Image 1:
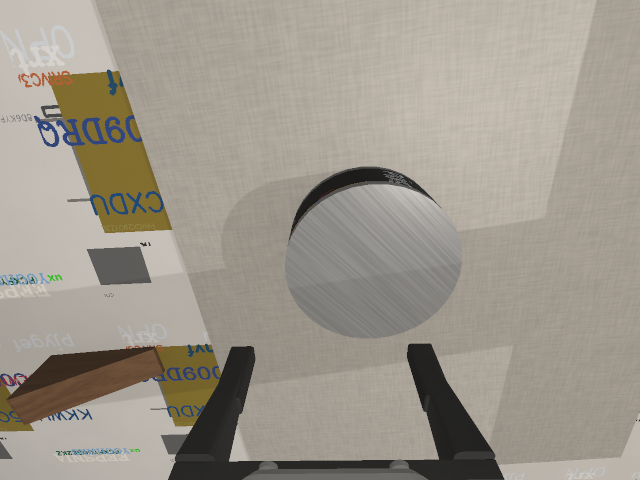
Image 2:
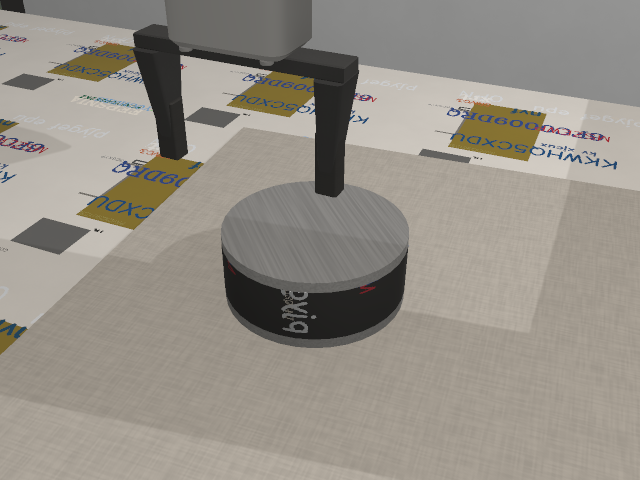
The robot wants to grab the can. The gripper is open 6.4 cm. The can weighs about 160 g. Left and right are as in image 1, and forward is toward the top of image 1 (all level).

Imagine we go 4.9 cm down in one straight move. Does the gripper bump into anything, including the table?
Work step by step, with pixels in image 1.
Path of the gripper's tip: (330, 351) to (329, 287)
Height above the table: 6.8 cm to 1.9 cm
After 3.4 cm, a finger hits the can at (410, 297).
Answer: Yes.
